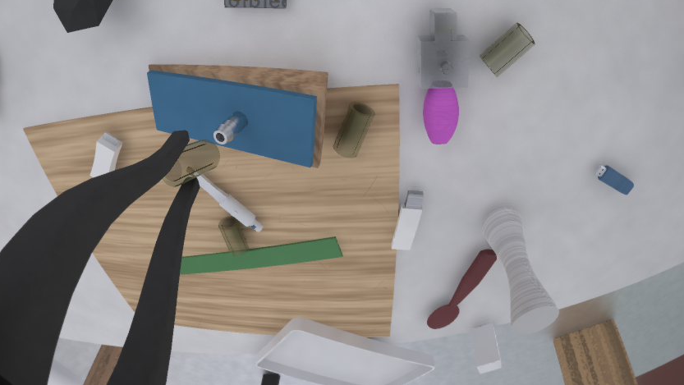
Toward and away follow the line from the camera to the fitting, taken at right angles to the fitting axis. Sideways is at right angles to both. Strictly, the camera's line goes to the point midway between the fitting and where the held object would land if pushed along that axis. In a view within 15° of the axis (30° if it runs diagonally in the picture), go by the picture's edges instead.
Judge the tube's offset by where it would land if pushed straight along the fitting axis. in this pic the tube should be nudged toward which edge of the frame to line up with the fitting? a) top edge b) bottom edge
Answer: a

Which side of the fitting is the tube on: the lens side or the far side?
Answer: the far side

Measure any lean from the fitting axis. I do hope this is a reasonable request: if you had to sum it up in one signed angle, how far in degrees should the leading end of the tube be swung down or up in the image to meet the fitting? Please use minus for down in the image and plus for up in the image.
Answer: +12°

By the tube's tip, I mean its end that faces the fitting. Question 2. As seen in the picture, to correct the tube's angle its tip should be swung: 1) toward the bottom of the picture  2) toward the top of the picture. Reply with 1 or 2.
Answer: 2

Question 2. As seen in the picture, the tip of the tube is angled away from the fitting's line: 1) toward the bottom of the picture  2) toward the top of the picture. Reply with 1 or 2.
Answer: 1

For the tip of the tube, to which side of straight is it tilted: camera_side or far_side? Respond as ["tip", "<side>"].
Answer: ["tip", "far_side"]
